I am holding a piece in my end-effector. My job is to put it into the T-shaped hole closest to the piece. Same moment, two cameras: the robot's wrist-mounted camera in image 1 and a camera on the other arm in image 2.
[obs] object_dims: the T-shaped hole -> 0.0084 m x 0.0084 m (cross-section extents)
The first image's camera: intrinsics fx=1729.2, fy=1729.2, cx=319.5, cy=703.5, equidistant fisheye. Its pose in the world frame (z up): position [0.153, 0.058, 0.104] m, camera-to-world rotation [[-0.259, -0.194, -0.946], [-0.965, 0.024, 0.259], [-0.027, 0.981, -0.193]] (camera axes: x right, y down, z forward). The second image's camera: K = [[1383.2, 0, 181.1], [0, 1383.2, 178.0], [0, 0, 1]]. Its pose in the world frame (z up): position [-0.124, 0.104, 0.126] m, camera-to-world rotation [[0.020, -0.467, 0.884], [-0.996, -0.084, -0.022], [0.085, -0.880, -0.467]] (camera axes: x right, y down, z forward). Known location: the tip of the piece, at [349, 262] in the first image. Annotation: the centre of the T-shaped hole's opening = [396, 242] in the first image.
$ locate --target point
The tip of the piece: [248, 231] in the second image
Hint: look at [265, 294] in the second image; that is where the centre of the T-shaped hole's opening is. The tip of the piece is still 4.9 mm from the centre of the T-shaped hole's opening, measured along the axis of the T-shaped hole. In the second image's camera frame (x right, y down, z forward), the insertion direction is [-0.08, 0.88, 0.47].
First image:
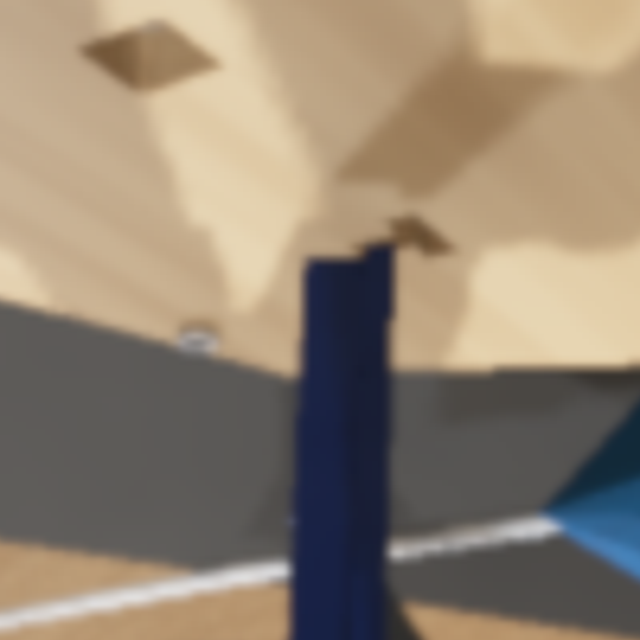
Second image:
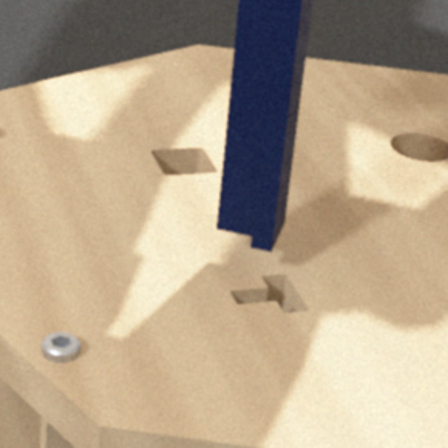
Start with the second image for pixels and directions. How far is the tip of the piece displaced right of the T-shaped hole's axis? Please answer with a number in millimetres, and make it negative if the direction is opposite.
-3
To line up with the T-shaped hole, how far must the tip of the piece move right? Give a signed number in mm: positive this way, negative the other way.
+3
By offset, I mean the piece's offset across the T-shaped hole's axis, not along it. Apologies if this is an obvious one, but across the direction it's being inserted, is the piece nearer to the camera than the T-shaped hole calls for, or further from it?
further
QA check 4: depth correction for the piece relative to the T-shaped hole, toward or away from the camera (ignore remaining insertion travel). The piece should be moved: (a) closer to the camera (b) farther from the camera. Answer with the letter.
a
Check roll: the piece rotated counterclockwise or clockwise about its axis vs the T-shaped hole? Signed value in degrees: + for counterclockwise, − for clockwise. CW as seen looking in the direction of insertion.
-32.4
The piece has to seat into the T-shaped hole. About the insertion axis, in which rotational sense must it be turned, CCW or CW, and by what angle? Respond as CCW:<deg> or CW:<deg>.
CCW:32.4
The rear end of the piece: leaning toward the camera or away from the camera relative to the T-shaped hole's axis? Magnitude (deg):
toward, 0.3 degrees
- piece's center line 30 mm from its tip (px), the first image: [337, 608]
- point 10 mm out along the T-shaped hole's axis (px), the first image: [395, 345]
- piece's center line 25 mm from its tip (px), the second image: [269, 45]
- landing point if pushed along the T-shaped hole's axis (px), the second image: [244, 264]
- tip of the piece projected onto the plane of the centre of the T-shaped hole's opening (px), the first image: [350, 211]
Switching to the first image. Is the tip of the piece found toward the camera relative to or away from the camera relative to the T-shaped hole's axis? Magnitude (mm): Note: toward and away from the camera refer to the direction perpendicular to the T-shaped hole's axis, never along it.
toward, 6 mm
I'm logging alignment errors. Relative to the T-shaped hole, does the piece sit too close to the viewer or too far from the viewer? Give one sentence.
It sits too close to the viewer.
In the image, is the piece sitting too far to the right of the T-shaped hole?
No
